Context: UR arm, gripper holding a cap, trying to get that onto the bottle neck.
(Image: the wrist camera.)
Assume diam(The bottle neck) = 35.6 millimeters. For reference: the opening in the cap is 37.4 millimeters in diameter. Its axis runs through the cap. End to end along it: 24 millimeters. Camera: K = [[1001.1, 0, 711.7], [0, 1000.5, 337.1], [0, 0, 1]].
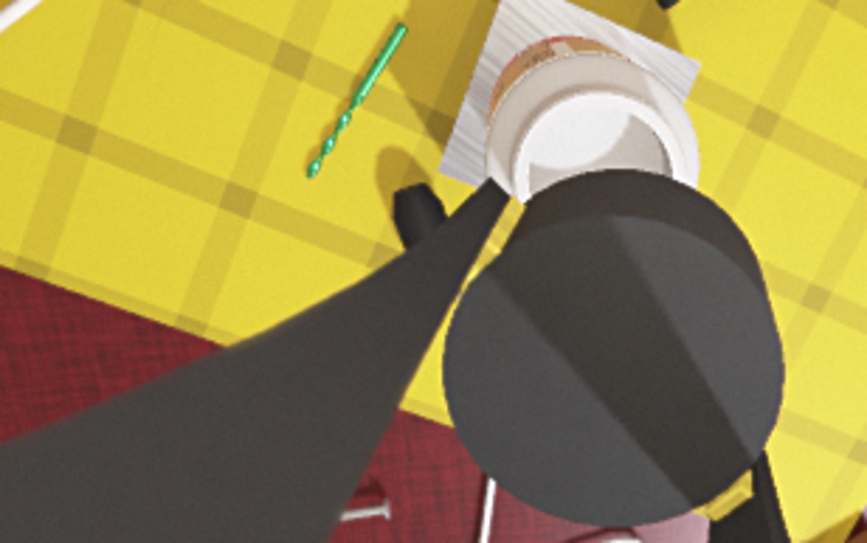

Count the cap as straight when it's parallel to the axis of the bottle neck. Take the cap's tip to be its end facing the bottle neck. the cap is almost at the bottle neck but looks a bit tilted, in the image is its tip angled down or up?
its tip is angled up.
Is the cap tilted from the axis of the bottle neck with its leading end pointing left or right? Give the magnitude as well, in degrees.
Right, 9 deg
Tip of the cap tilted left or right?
Right
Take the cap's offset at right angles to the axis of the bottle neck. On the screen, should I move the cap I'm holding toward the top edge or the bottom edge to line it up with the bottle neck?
top
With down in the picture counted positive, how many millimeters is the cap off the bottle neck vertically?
6.3 mm
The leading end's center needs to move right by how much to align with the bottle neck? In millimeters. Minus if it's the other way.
+3.3
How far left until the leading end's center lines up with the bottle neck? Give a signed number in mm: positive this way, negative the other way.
-3.3
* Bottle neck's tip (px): (601, 180)
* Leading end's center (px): (622, 311)
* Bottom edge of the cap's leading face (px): (627, 439)
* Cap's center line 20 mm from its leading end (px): (616, 368)
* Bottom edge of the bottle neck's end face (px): (604, 262)
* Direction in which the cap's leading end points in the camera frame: [-0.04, -0.38, 0.92]
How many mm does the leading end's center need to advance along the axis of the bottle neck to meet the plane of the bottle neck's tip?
Hard to tell from nearly end-on: about 62 to 83 mm. A side view would help.
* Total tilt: 9 deg
